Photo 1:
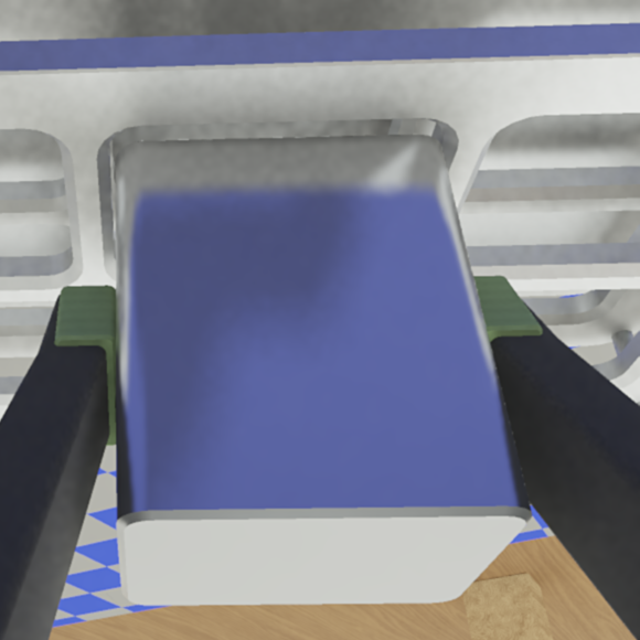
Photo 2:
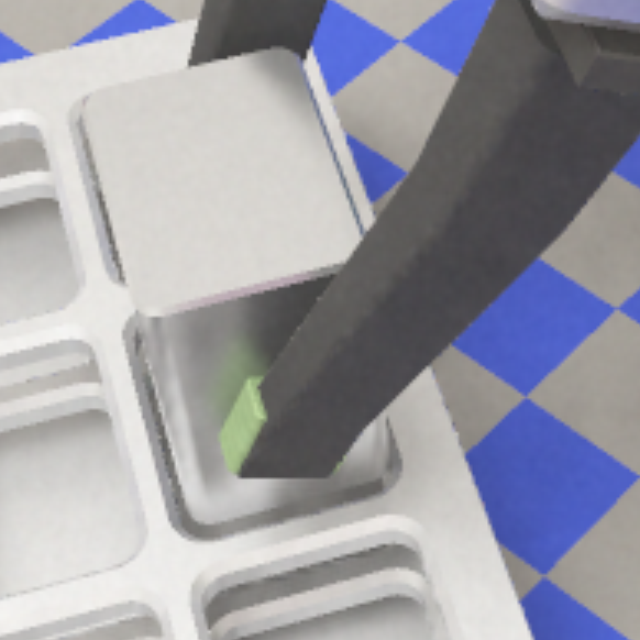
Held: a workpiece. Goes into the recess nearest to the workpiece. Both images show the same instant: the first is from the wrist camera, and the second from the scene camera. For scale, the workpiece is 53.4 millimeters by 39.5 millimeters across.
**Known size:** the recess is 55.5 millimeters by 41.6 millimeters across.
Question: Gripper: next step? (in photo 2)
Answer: It's lined up and straight, so push it straight in.
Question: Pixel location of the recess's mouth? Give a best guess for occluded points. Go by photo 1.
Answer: (266, 212)
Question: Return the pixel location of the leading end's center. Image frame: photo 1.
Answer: (267, 211)
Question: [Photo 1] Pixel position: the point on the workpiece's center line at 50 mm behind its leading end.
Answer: (296, 470)
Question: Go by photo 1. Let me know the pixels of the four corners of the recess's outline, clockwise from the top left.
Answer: (107, 135), (454, 126), (397, 276), (115, 282)
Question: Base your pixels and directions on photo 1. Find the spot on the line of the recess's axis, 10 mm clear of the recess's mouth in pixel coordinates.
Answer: (271, 257)
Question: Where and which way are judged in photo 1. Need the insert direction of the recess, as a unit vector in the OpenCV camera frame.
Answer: [0.00, -0.85, 0.53]
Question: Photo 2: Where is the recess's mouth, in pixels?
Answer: (258, 396)
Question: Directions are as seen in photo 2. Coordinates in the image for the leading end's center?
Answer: (262, 395)
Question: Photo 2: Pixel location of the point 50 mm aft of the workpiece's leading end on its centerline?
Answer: (230, 228)
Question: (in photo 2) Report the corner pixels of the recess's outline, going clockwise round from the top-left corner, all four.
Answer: (127, 317), (324, 267), (399, 482), (185, 540)
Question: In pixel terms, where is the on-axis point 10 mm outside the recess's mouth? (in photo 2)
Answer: (252, 366)
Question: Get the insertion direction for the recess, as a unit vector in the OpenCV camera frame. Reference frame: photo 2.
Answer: [0.03, 0.58, 0.82]
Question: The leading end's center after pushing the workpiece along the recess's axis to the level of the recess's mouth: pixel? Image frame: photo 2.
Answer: (262, 396)
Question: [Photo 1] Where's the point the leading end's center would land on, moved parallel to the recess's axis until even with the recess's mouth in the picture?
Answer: (267, 210)
